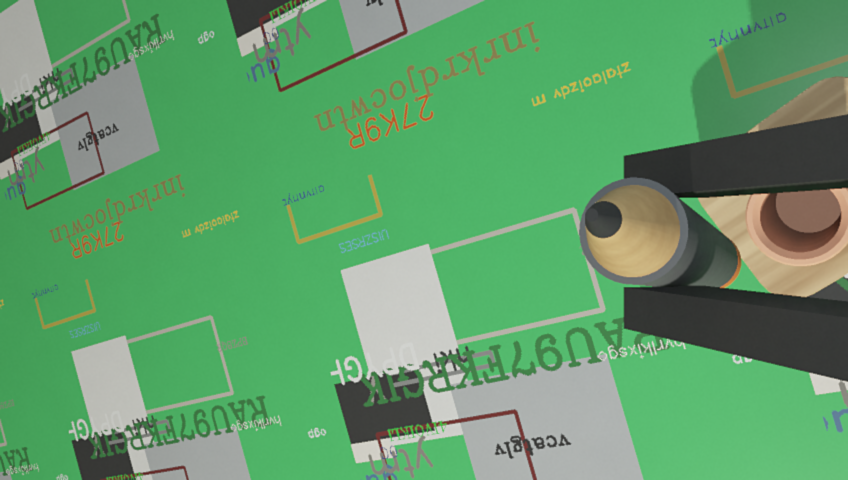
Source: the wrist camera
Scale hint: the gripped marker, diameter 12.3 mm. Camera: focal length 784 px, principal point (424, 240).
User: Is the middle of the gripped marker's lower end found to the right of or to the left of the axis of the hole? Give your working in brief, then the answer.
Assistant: Leading end at (710, 261), hole at (799, 216)
Gap along the axis ≈ 9.0 mm
Pushed straight in, it lands at (717, 256)
Its miss has a component of 80.1 px to the left
Scale that way ≈ 5.0 px/mm
Offset = 80.1 / 5.0 = 16.0 mm
Answer: Left

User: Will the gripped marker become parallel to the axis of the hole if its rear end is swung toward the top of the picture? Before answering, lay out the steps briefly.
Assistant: Leading end at (710, 261)
50 mm back along its center line: (676, 248)
If it were straight, that would be at (661, 303)
The difference has a component of 55.5 px toward the top of the picture
At about 6.35 px/mm, that's 55.5 / 6.35 = 8.7 mm
Its rear end leans asin(8.7 / 50) = 10° that way, so its leading end points toward the bottom of the picture
Answer: No

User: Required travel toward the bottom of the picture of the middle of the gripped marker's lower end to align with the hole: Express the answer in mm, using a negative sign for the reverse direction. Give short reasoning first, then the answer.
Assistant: Leading end at (710, 261), hole at (799, 216)
Gap along the axis ≈ 9.0 mm
Pushed straight in, it lands at (717, 256)
Its miss has a component of 44.4 px toward the bottom of the picture
Scale that way ≈ 4.59 px/mm
Offset = 44.4 / 4.59 = 9.7 mm
Answer: -9.7

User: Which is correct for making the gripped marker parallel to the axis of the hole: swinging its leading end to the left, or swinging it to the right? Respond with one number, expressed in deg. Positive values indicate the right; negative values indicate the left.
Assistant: 2
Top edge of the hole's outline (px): (801, 179)
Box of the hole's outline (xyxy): [759, 179, 841, 253]
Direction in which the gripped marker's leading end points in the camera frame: [0.43, 0.07, 0.90]
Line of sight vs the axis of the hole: 5 deg
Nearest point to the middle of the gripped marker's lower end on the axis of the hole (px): (796, 219)
